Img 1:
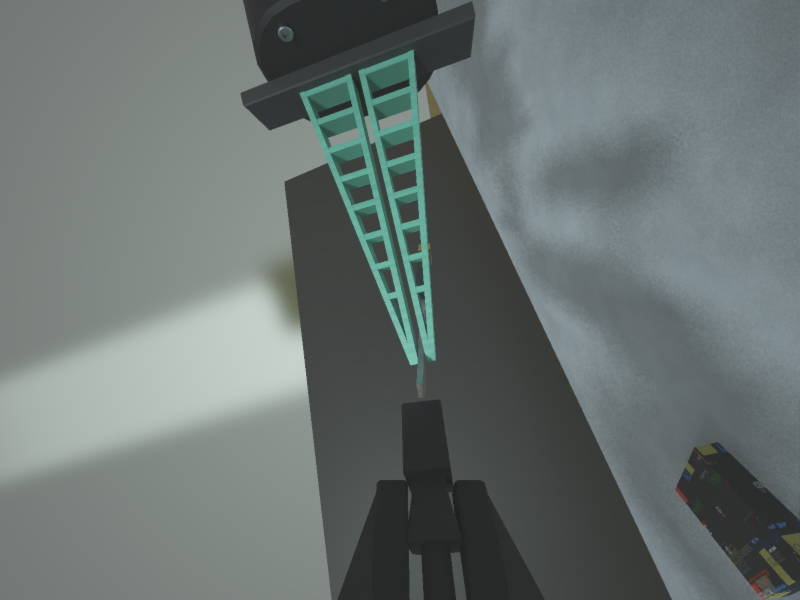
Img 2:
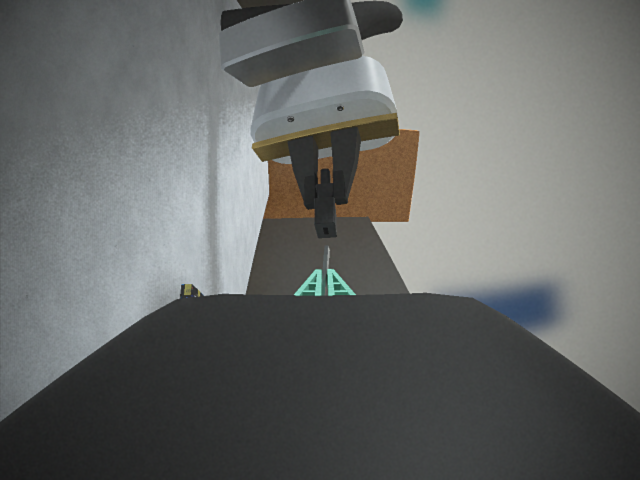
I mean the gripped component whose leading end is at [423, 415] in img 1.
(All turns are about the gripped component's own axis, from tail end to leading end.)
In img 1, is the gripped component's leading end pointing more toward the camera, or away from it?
Away
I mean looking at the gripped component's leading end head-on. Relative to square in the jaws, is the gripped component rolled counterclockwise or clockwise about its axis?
Clockwise
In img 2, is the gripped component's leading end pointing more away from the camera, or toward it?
Toward
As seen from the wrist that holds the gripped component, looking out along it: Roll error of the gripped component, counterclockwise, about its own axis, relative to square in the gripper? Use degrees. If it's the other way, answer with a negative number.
9
